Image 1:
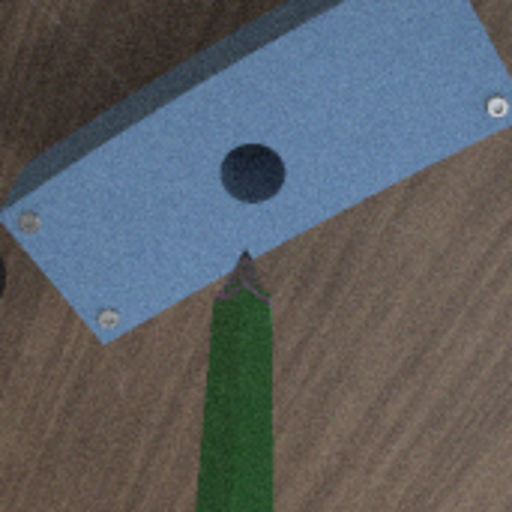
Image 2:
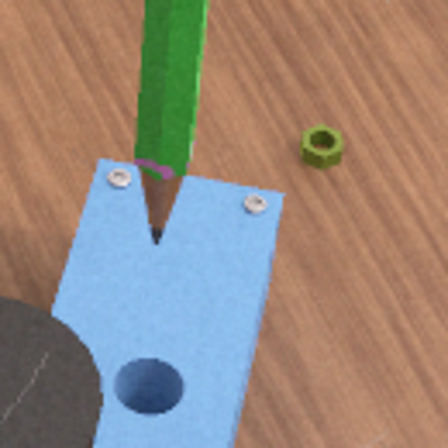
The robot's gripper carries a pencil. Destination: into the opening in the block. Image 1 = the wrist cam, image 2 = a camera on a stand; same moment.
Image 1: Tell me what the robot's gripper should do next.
It's lined up and straight, so slide it straight in.
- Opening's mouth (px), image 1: (252, 173)
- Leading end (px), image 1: (245, 252)
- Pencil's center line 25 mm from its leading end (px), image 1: (243, 317)
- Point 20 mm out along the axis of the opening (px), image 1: (251, 208)
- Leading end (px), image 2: (156, 243)
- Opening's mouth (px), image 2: (148, 386)
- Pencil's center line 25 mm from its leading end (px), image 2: (164, 146)
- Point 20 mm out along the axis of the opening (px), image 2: (154, 323)
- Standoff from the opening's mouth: 4.3 cm
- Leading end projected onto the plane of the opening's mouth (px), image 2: (143, 385)
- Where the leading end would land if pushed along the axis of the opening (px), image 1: (249, 170)
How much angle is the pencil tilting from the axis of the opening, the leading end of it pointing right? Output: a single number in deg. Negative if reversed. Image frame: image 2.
0.1
